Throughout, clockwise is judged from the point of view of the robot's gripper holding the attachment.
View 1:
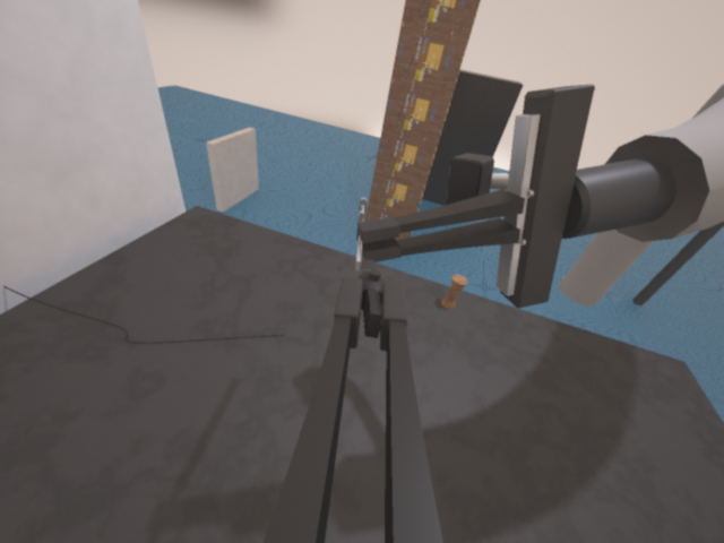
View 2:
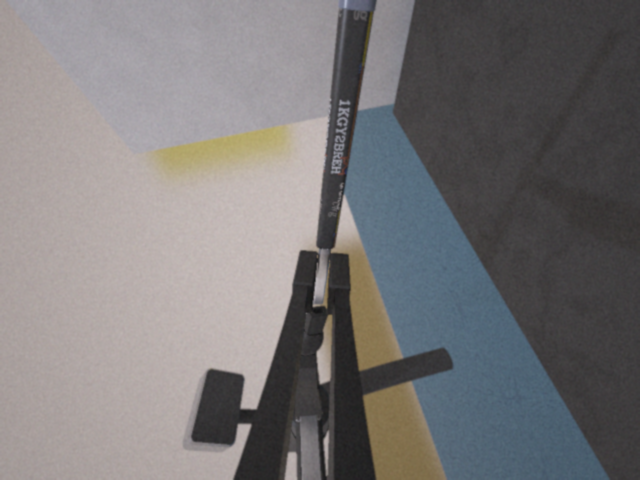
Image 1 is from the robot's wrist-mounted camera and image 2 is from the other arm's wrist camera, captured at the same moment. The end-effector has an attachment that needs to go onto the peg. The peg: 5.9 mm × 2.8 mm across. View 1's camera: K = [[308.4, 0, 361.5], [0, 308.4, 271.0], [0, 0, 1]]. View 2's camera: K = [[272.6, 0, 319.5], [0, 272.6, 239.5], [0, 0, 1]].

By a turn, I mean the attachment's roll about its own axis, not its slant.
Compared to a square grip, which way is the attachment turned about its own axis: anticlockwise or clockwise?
Clockwise
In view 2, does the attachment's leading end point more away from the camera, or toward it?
Toward
